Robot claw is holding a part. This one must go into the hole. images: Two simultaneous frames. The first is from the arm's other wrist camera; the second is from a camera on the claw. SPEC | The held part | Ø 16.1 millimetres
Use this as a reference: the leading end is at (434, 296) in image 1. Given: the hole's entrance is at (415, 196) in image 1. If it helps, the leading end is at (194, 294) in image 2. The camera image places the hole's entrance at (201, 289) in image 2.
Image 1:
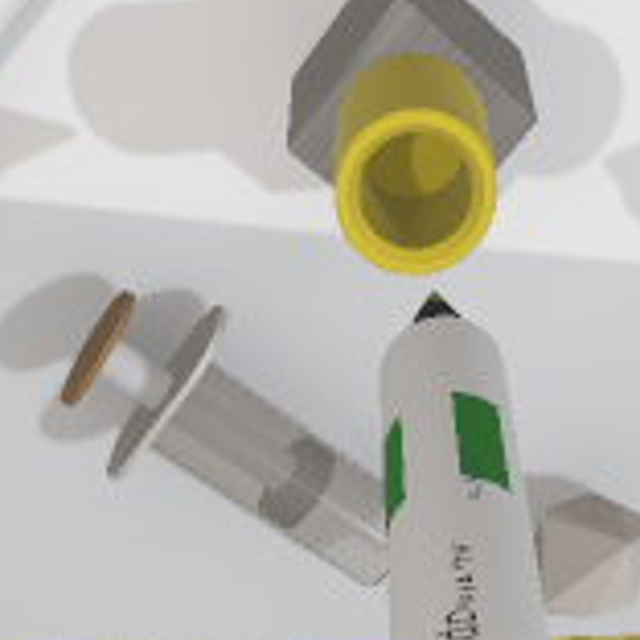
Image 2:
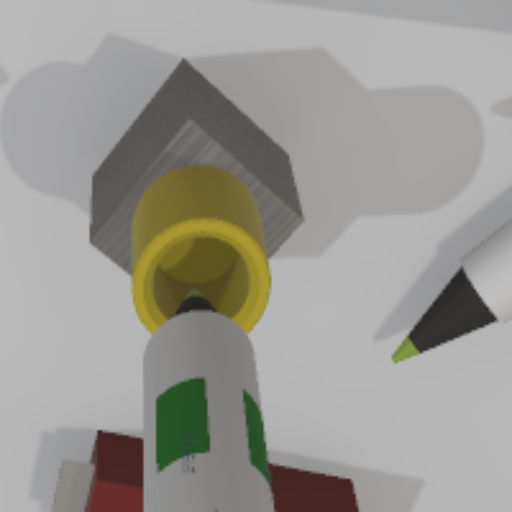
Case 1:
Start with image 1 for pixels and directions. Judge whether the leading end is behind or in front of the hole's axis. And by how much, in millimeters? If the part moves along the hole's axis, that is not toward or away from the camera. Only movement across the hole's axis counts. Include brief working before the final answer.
Image 1: leading end at (434, 296), hole at (415, 196)
Image 2: leading end at (194, 294), hole at (201, 289)
Let g be the gap along the axis, d the offset away from image 1's camera, and s the offset to the right in image 1
s ≈ 1.4 mm
In image 1 it looks 12.8 mm out along the axis: 0.37 g + 0.93 d - 0.01 s = 12.8
In image 2 it looks 0.6 mm out along the axis: 0.43 g - 0.9 d - 0.03 s = 0.6
Solving: g = 16.6 mm, d = 7.2 mm
=> behind, 7.2 mm
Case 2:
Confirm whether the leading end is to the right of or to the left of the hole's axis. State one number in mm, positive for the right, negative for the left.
+1.4
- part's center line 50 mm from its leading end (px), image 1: (454, 497)
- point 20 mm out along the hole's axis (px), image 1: (420, 258)
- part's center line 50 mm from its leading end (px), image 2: (205, 470)
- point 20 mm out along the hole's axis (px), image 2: (206, 346)
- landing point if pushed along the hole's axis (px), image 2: (190, 248)
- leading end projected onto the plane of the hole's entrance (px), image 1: (429, 244)
